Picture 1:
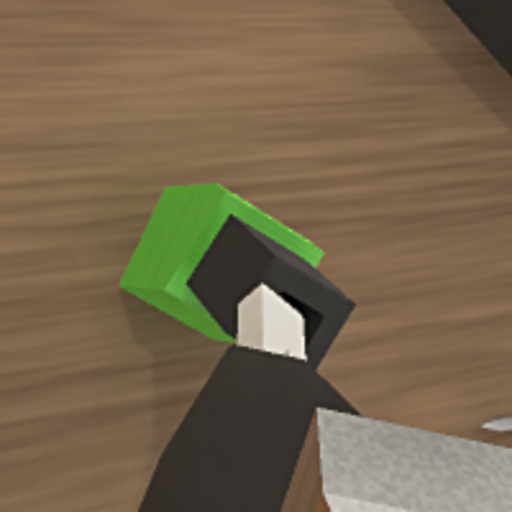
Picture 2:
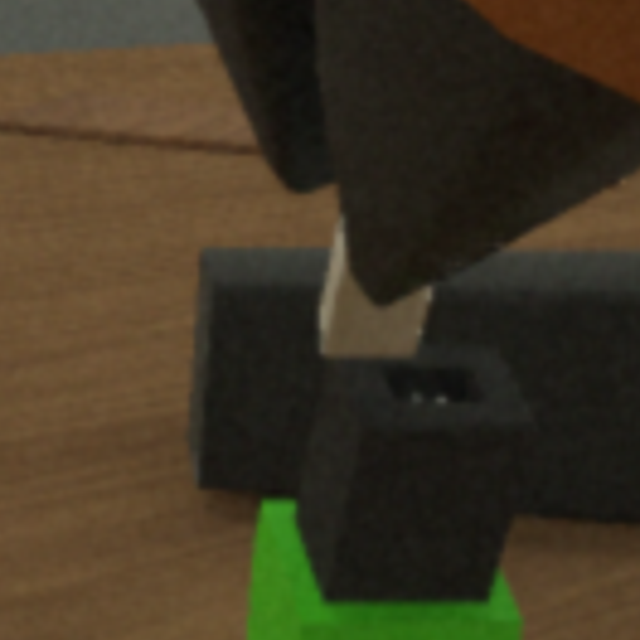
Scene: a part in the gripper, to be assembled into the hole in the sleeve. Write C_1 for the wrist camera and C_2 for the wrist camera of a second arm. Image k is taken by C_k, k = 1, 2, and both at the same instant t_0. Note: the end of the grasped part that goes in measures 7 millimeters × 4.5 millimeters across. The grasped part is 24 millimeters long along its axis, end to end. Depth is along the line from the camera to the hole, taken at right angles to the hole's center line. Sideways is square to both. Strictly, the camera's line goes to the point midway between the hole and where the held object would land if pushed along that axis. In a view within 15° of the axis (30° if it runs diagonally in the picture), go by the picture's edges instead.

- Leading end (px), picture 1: (270, 310)
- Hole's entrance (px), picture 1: (293, 319)
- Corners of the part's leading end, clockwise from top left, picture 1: (236, 304), (262, 281), (304, 316), (277, 338)
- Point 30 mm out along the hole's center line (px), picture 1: (406, 435)
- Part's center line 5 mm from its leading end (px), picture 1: (271, 337)
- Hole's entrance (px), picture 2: (433, 383)
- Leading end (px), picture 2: (367, 333)
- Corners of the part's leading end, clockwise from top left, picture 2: (319, 308), (411, 309), (415, 358), (322, 357)
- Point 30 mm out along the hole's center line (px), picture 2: (521, 25)
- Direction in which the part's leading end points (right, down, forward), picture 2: [0.02, 0.45, 0.89]
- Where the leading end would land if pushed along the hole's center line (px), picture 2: (356, 381)
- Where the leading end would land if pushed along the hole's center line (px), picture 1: (257, 296)
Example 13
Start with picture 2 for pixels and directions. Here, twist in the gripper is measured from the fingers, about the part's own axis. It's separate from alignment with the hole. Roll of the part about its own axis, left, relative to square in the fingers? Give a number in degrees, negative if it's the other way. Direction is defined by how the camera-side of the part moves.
+29.8
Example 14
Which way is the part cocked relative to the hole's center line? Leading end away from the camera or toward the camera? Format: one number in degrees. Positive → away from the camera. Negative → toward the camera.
+24.2
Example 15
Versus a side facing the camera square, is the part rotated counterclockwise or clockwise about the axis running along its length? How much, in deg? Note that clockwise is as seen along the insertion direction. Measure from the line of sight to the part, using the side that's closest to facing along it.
Counterclockwise, 14.4°
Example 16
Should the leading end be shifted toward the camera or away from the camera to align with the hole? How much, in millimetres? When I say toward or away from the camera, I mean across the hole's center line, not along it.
Away, 2.0 mm
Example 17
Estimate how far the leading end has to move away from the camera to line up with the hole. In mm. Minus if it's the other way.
+2.0
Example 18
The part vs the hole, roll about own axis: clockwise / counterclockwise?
Clockwise
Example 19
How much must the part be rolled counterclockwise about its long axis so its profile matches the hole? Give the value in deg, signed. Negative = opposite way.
+6.6
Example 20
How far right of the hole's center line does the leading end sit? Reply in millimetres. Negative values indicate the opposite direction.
-5.7
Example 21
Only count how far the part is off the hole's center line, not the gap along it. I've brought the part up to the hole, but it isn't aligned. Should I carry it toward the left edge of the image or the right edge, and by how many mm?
The right edge, 5.7 mm
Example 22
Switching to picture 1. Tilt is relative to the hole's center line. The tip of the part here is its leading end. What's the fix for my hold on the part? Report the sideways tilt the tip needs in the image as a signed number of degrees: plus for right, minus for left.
-24.1°
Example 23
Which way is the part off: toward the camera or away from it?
Toward the camera, 6.0 mm.
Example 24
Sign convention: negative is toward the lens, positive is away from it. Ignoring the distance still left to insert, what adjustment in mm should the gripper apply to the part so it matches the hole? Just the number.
6.0
